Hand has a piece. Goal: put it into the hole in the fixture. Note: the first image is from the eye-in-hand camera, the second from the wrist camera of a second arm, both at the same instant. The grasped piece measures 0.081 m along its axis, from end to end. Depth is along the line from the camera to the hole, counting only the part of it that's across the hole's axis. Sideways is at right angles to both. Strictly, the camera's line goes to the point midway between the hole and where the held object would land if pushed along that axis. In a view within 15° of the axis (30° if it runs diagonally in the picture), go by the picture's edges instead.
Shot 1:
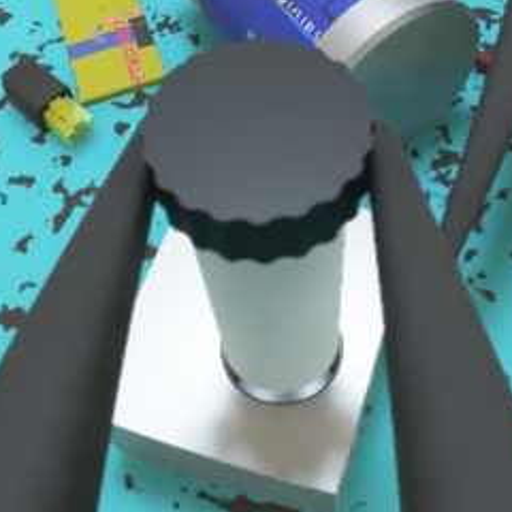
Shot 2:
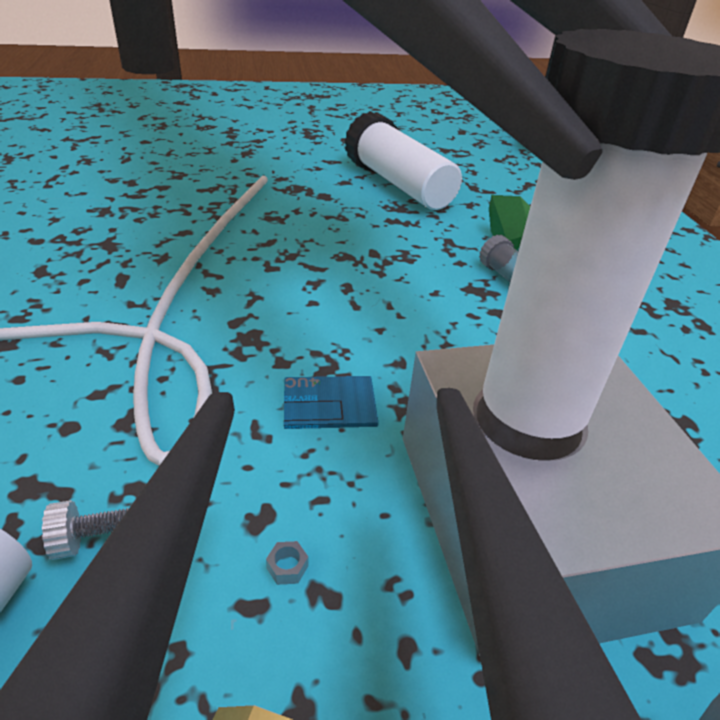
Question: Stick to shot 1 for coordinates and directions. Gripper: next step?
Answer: It's lined up and straight, so guide it straight in.
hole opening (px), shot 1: (281, 346)
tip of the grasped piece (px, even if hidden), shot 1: (280, 338)
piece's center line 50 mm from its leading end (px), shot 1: (268, 230)
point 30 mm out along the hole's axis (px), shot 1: (276, 293)
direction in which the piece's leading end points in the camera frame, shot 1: [0.02, 0.66, 0.75]
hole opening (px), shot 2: (529, 417)
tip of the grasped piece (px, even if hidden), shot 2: (535, 401)
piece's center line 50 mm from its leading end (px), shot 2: (598, 220)
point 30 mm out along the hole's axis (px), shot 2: (561, 324)
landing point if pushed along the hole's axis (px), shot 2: (529, 417)
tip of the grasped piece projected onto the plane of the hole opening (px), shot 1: (281, 347)
